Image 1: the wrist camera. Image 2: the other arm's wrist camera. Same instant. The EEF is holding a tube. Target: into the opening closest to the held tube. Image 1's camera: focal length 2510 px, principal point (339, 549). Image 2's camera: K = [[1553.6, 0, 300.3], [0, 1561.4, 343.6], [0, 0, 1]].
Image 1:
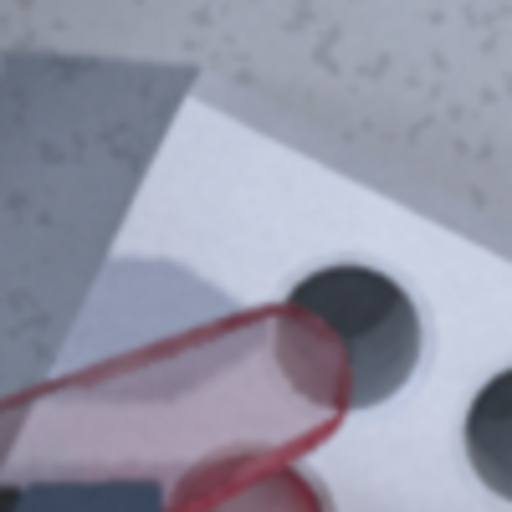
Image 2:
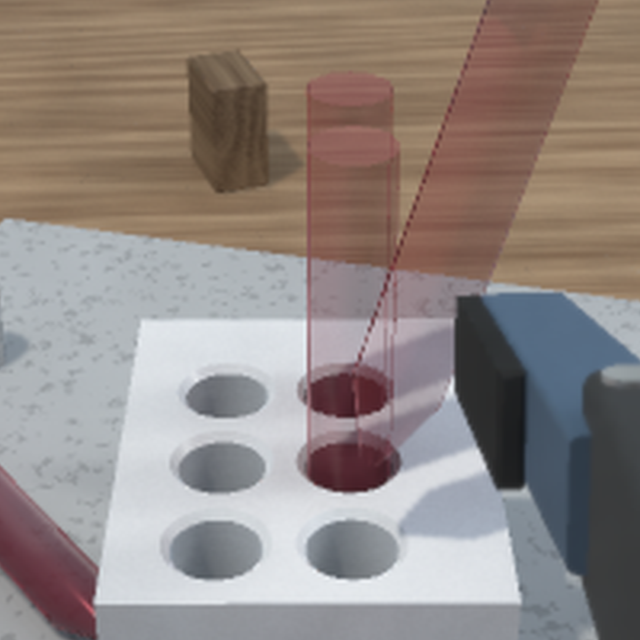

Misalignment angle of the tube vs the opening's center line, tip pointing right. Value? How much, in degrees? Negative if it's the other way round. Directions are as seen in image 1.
20
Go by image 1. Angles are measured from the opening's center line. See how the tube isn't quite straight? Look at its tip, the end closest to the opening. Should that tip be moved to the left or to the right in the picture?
Left
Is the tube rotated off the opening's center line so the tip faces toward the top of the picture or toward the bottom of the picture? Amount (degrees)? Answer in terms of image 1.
0 degrees
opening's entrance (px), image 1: (348, 340)
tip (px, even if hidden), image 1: (324, 359)
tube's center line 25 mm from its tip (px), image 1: (223, 406)
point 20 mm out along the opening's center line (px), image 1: (353, 376)
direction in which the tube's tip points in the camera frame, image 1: [0.32, -0.22, 0.92]
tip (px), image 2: (370, 459)
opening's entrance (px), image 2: (352, 542)
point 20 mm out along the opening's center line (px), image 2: (354, 434)
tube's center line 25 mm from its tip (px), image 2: (427, 308)
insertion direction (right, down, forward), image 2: [0.00, 0.85, 0.53]
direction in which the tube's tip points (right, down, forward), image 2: [-0.30, 0.88, 0.38]
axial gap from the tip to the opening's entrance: 15.2 mm
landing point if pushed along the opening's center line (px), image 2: (368, 540)
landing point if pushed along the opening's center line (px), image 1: (322, 333)
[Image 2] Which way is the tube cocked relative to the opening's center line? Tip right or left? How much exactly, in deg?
17 degrees left
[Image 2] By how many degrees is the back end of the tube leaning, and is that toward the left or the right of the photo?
17°, toward the right.
